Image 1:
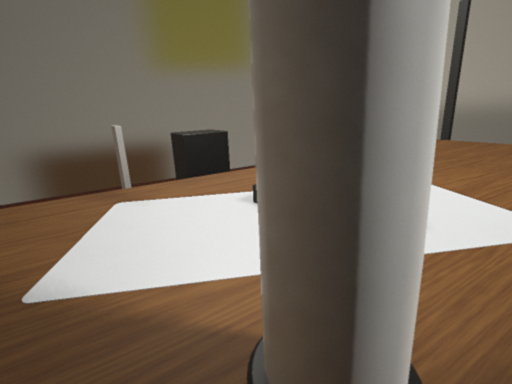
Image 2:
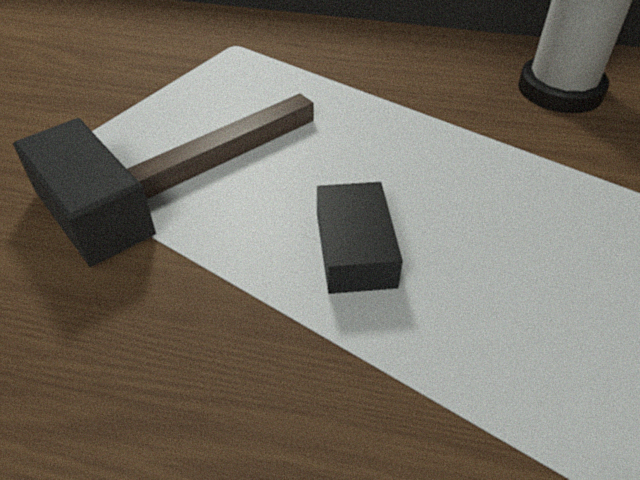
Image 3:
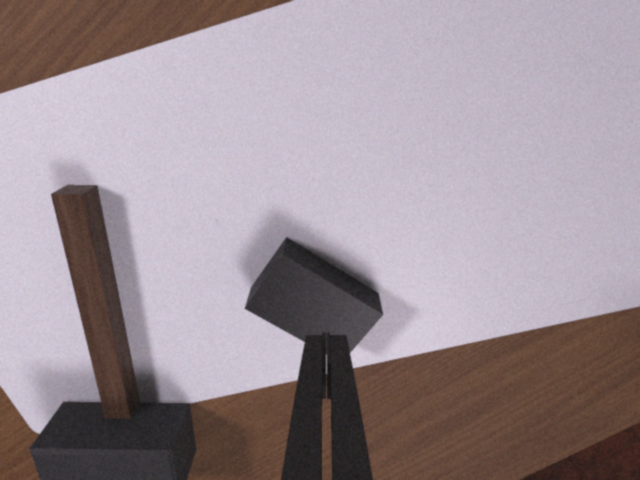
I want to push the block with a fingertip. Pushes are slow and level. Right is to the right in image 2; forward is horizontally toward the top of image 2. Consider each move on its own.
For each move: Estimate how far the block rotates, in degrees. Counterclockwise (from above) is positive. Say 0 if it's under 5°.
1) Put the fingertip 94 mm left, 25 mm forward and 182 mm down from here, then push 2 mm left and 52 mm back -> 21
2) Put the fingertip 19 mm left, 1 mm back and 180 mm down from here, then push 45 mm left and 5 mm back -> 22
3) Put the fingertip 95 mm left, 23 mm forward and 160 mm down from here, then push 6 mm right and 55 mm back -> 18
